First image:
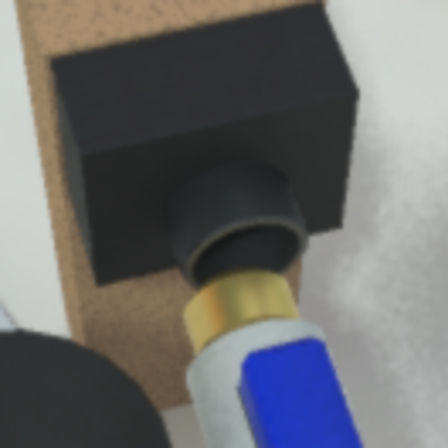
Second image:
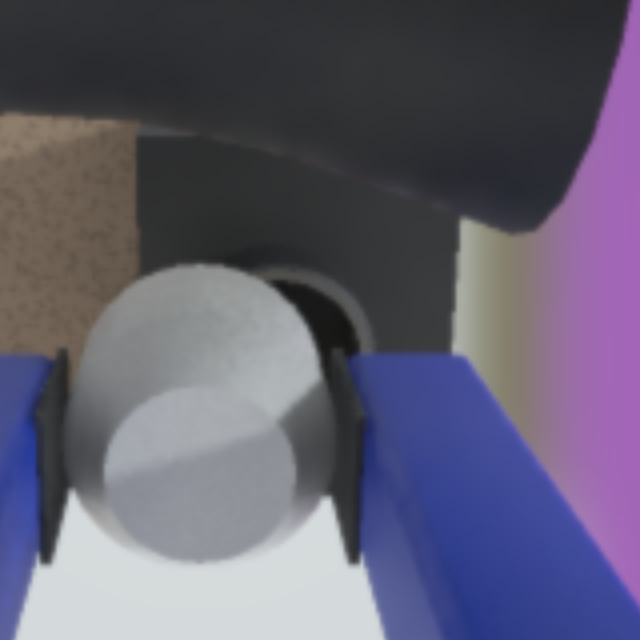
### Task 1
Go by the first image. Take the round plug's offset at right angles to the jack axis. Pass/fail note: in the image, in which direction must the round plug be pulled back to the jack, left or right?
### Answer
Right
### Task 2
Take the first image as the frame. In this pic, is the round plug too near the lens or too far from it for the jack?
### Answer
Too far
